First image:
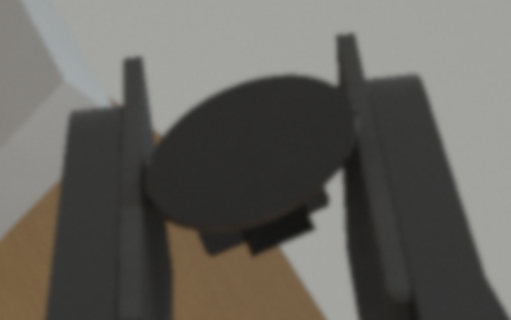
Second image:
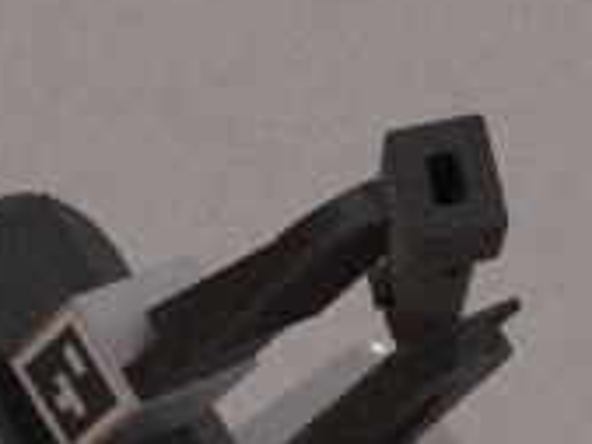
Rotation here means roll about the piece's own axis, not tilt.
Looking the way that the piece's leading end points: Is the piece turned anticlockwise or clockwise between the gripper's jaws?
anticlockwise

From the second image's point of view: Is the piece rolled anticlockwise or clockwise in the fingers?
clockwise

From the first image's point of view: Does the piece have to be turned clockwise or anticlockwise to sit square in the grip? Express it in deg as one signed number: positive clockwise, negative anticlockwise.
+18

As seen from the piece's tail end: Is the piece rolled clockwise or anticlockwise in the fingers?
anticlockwise
